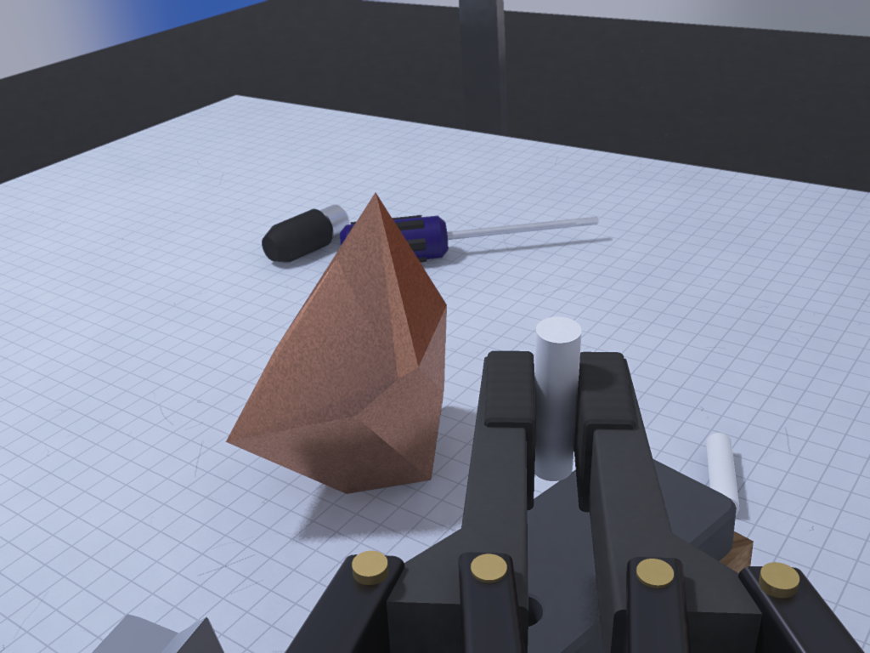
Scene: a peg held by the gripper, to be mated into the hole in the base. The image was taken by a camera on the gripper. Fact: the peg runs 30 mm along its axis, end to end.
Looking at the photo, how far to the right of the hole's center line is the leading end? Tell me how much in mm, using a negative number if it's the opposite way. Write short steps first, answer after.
Leading end at [552, 466], hole at [521, 609]
Gap along the axis ≈ 25.6 mm
Pushed straight in, it lands at [553, 572]
Its miss has a component of 33.0 px right
Scale that way ≈ 5.3 px/mm
Offset = 33.0 / 5.3 = 6.2 mm
Answer: 6.2
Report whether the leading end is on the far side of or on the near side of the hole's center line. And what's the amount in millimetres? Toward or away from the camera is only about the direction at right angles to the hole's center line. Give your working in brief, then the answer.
Leading end at [552, 466], hole at [521, 609]
Gap along the axis ≈ 25.6 mm
Pushed straight in, it lands at [553, 572]
Its miss has a component of 37.3 px to the far side
Scale that way ≈ 3.86 px/mm
Offset = 37.3 / 3.86 = 9.7 mm
Answer: Far side, 9.7 mm
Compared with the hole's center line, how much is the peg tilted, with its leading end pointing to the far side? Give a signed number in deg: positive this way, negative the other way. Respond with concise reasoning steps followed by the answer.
If it were straight, the peg would be seen about 52° from end-on
It's seen about 47° from end-on
Its back end leans 52 - 47 = 5° to the near side, so its leading end points to the far side
Answer: 5
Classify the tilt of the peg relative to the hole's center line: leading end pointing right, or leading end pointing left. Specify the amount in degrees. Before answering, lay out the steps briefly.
Leading end at [552, 466]
30 mm back along its center line: [558, 331]
If it were straight, that would be at [549, 322]
The difference has a component of 8.3 px right
At about 6.13 px/mm, that's 8.3 / 6.13 = 1.4 mm
Its back end leans asin(1.4 / 30) = 3° that way, so its leading end points left
Answer: Left, 3 degrees
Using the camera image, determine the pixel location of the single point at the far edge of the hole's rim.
[521, 593]
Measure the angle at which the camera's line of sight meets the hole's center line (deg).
44 degrees
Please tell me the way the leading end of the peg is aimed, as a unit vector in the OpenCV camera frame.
[0.04, 0.82, 0.57]
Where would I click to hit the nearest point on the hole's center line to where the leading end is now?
[517, 502]
